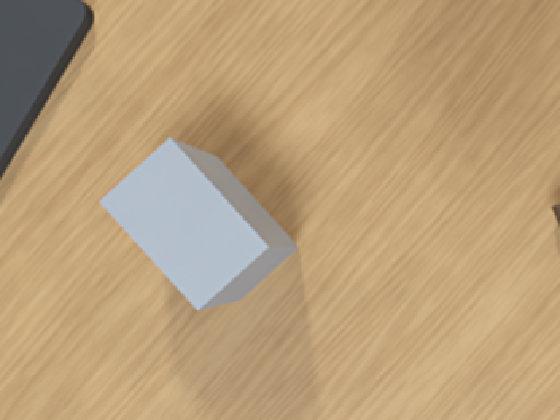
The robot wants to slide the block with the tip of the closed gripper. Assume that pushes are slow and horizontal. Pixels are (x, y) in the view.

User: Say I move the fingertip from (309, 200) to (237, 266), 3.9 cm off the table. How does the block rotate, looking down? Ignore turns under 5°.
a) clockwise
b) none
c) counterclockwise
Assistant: a
